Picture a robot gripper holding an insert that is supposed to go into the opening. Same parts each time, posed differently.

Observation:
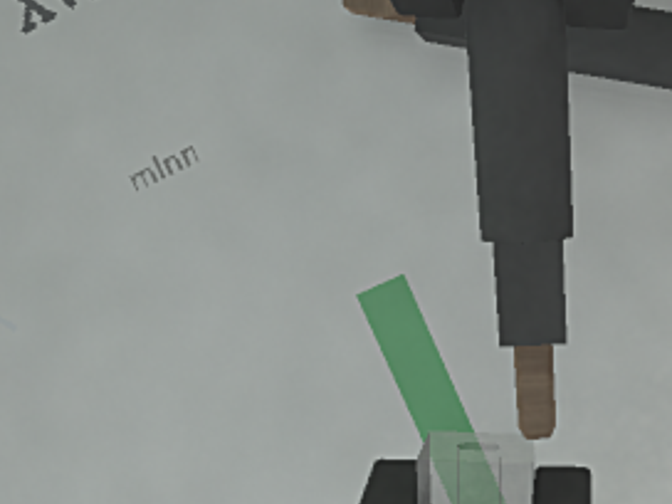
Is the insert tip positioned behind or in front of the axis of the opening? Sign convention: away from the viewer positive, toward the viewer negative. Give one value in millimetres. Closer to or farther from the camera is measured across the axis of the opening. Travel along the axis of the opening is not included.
-0.6
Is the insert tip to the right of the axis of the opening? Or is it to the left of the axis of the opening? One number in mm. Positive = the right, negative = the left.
7.9
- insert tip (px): (537, 437)
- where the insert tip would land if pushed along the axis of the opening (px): (537, 449)

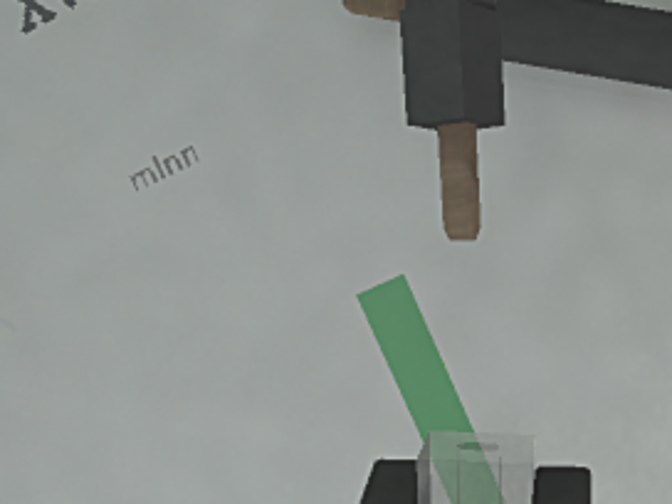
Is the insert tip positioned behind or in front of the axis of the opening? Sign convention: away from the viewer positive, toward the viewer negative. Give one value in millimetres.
-1.1
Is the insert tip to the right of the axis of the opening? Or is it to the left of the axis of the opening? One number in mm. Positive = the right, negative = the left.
-2.1
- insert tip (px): (462, 240)
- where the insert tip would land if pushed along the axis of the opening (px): (462, 449)

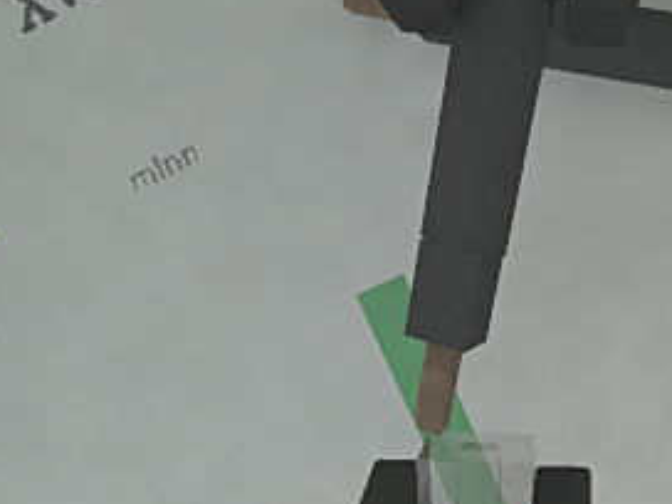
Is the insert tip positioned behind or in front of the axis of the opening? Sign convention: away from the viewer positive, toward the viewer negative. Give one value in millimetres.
5.4
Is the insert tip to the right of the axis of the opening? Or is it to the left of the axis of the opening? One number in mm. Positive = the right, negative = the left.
-6.7
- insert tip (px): (429, 430)
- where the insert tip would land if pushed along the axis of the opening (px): (429, 434)

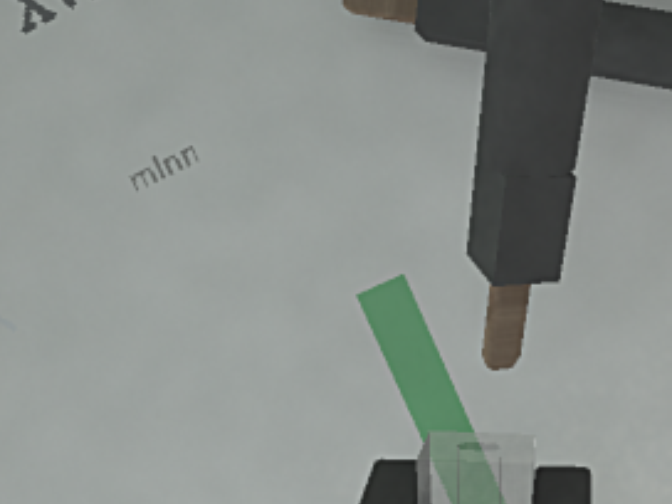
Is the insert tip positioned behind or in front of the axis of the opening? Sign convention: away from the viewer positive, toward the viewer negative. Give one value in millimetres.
-4.4
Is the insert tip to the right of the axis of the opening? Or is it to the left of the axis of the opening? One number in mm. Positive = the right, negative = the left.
2.6
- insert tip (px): (499, 365)
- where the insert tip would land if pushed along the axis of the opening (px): (498, 457)

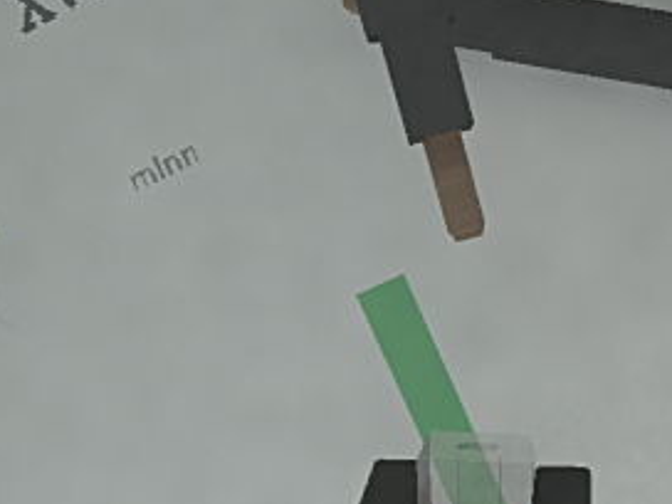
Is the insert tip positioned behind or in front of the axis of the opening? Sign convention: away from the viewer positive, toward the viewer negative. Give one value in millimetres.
8.2
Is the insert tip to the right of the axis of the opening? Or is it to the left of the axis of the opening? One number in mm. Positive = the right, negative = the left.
-1.3
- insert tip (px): (469, 238)
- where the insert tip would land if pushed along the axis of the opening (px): (469, 428)

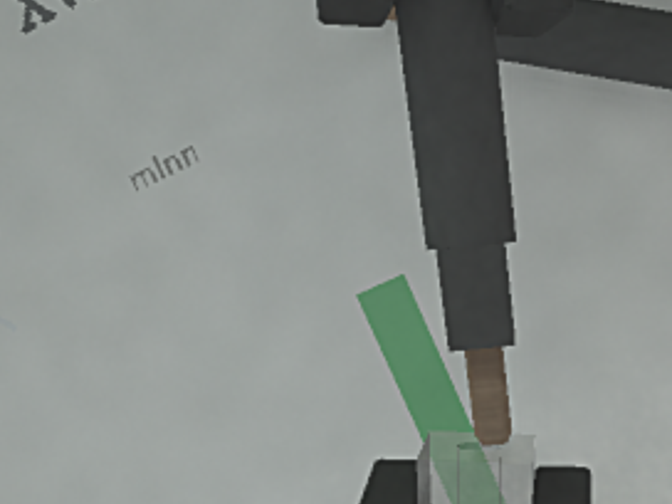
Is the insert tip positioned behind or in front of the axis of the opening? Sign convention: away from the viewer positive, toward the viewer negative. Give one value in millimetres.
0.1
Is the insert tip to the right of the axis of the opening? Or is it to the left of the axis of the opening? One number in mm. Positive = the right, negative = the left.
2.1
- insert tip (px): (494, 443)
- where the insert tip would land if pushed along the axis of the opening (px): (494, 446)

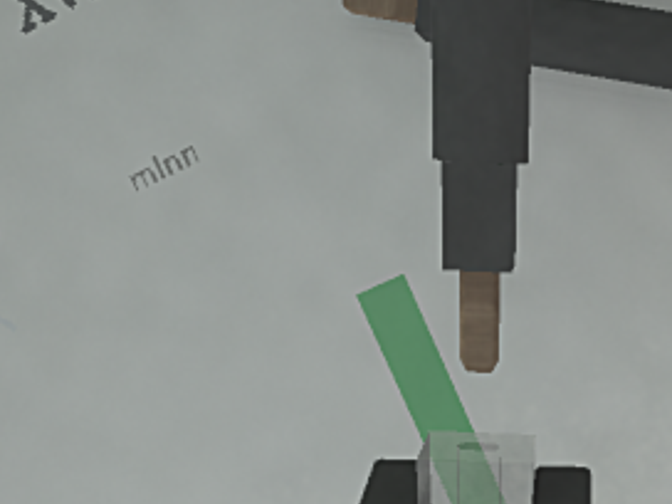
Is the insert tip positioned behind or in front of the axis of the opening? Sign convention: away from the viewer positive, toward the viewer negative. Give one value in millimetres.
0.0
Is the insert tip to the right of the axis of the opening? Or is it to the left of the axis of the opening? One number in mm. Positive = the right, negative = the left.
0.0
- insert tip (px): (479, 370)
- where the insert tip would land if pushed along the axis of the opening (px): (478, 446)
